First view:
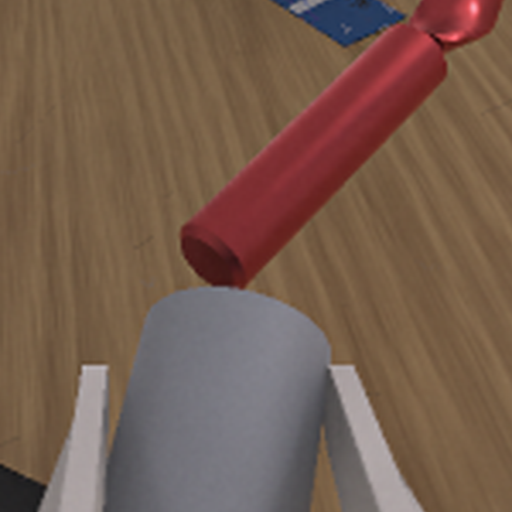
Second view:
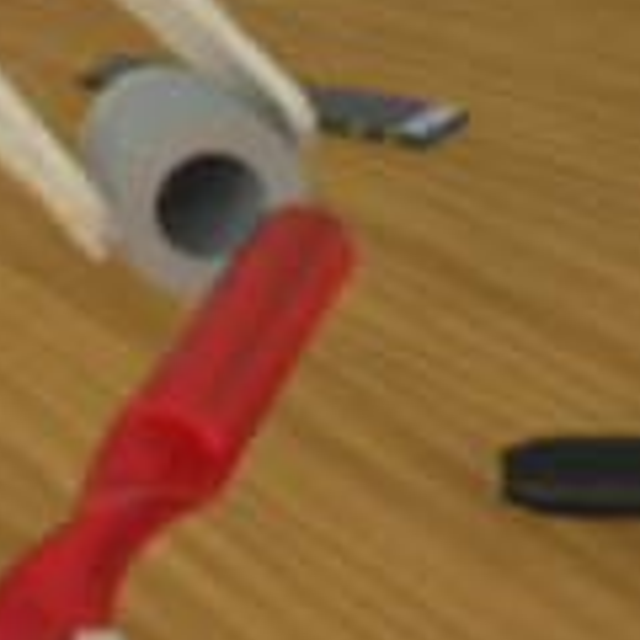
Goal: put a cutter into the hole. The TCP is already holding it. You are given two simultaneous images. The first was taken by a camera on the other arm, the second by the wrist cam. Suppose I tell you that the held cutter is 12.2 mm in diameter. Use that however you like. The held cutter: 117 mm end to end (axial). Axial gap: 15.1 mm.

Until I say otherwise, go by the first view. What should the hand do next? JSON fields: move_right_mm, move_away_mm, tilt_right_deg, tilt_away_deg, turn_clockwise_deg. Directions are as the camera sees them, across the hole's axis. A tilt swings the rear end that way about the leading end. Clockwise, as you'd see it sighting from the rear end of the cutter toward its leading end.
{"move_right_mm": 6.1, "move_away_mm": -5.3, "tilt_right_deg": -29, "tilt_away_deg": 6, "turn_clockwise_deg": 0}
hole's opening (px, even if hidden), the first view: [236, 343]
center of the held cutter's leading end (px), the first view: [207, 263]
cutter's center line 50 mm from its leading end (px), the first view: [408, 62]
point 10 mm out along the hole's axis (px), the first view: [249, 281]
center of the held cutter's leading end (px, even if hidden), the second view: [303, 248]
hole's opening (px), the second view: [210, 206]
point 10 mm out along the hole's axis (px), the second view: [227, 225]
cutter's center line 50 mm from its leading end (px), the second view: [173, 445]
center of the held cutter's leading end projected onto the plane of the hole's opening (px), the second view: [273, 217]
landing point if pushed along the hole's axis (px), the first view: [185, 354]

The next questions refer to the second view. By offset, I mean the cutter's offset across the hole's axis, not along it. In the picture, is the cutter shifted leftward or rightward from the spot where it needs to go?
It's shifted rightward.

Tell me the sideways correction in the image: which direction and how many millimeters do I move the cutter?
Left, 8 mm
